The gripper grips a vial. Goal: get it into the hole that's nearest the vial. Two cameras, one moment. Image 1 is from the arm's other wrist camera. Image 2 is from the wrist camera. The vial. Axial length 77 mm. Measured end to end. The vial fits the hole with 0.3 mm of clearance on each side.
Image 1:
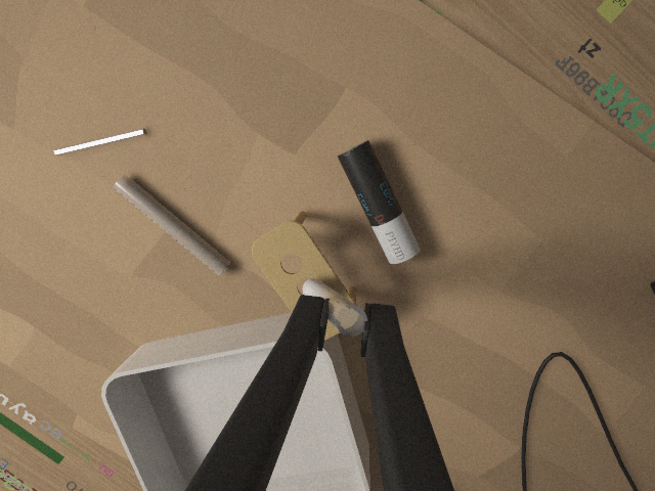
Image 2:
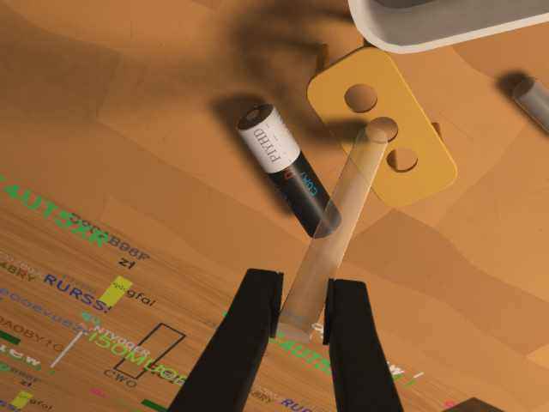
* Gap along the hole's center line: 2.9 mm
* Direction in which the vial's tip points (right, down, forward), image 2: [0.39, -0.76, 0.52]
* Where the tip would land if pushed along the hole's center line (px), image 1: (313, 286)
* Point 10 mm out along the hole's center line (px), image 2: (382, 146)
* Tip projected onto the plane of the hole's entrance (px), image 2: (373, 131)
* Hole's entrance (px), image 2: (382, 130)
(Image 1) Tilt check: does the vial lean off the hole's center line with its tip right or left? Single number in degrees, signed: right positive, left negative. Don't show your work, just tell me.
-11
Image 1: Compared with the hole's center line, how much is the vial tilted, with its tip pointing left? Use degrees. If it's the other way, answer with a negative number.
+11
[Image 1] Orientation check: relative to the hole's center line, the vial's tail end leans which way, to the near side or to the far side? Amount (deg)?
Near side, 19 degrees
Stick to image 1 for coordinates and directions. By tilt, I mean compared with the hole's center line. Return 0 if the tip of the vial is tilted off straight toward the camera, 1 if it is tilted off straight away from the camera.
1
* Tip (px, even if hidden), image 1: (312, 288)
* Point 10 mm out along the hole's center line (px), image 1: (304, 294)
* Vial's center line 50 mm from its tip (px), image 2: (325, 252)
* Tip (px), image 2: (373, 136)
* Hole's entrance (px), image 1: (307, 287)
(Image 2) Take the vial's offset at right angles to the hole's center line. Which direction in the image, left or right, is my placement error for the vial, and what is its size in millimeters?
Left, 2.9 mm
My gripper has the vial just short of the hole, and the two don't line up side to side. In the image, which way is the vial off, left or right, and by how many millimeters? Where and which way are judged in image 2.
Left, 2.9 mm
